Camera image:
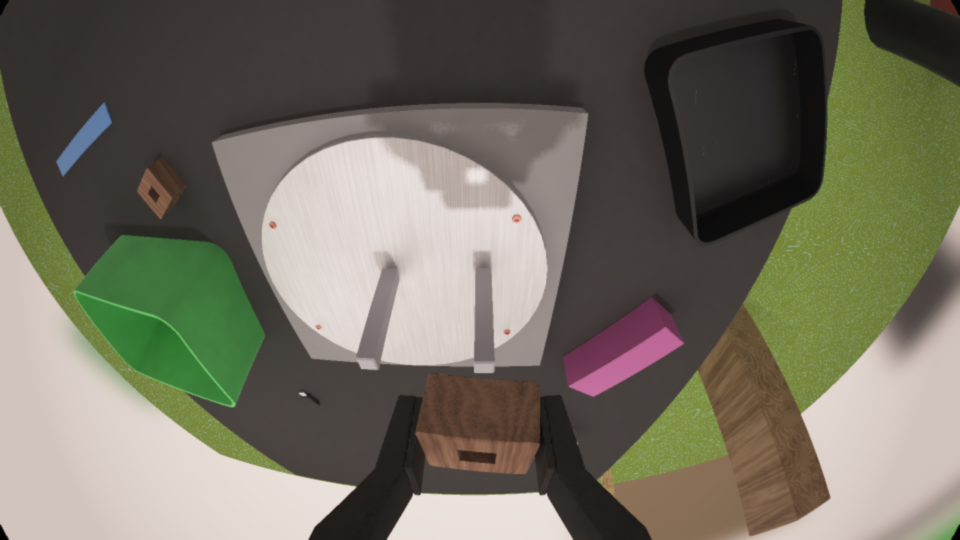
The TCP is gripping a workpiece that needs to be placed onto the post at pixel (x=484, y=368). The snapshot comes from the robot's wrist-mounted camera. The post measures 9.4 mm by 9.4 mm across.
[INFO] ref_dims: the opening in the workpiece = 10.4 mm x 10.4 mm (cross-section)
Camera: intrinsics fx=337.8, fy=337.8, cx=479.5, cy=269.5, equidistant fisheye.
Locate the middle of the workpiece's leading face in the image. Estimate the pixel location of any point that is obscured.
[483, 402]
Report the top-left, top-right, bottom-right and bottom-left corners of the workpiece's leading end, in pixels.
[427, 372], [540, 381], [527, 425], [438, 417]
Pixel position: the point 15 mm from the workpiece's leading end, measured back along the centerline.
[478, 448]
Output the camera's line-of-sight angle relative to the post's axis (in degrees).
58°
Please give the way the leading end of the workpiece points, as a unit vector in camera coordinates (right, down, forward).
[0.10, -0.65, 0.75]
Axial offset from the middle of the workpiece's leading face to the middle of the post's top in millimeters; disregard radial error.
36.6 mm
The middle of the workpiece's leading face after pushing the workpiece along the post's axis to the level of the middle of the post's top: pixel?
[482, 313]
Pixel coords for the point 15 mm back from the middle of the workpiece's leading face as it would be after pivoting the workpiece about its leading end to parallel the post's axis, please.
[483, 448]
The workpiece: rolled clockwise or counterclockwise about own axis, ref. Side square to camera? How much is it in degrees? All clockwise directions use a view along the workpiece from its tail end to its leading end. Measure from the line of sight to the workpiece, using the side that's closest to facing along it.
counterclockwise, 2°
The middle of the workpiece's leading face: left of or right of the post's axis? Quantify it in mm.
left, 0.5 mm
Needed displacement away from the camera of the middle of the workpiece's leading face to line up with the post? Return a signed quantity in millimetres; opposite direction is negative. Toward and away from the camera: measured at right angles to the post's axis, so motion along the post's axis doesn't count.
38.1
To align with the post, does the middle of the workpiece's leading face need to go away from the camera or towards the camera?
away
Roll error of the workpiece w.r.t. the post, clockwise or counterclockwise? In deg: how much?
0°
